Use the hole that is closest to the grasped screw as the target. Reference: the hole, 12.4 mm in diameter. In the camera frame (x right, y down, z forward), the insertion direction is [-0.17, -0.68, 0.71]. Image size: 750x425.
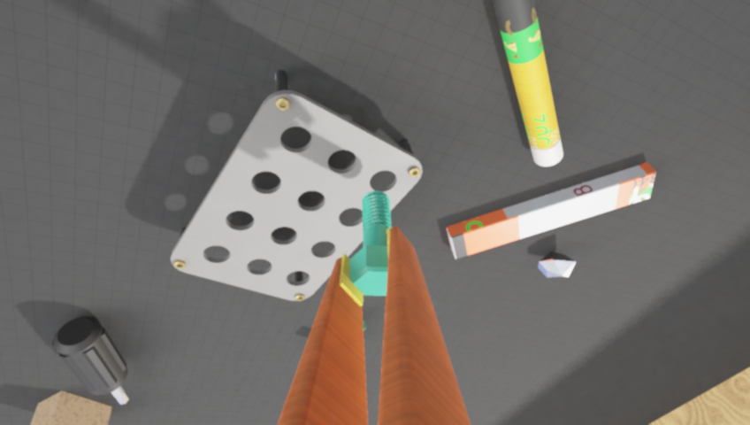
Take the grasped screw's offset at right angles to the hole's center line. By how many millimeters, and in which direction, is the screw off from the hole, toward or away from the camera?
1.3 mm toward the camera

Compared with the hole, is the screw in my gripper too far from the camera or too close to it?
It's too close to the camera.

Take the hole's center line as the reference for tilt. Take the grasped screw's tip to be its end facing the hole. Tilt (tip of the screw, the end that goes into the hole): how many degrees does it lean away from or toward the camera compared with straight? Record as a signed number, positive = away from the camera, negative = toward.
-3.5°

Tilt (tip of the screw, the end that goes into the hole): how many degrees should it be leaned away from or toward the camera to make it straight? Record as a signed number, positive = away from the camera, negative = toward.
3.5°

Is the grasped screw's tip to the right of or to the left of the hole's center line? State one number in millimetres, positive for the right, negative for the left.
-5.2

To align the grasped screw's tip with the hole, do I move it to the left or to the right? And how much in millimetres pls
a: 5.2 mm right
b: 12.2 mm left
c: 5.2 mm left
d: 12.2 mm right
a
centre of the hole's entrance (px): (383, 181)
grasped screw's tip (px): (375, 199)
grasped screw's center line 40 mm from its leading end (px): (379, 279)
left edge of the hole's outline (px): (369, 185)
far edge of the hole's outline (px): (385, 191)
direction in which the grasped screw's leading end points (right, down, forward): [-0.03, -0.76, 0.65]
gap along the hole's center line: 11.5 mm
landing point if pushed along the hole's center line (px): (371, 182)
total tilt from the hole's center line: 10.0 degrees
